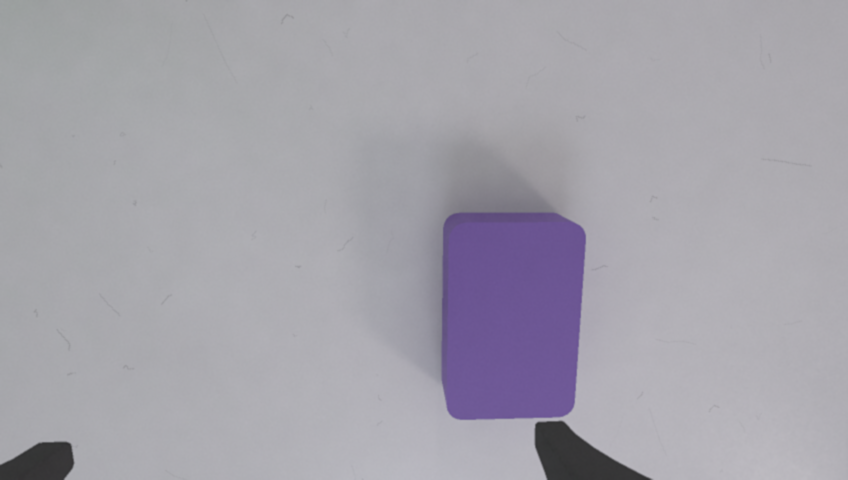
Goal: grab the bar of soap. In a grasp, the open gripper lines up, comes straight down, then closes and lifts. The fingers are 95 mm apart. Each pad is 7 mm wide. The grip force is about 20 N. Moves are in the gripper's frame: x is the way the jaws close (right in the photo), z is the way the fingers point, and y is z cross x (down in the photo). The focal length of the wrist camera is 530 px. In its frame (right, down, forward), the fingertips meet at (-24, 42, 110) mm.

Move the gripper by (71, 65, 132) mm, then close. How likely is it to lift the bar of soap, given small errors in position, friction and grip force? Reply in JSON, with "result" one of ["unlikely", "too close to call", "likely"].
{"result": "too close to call"}
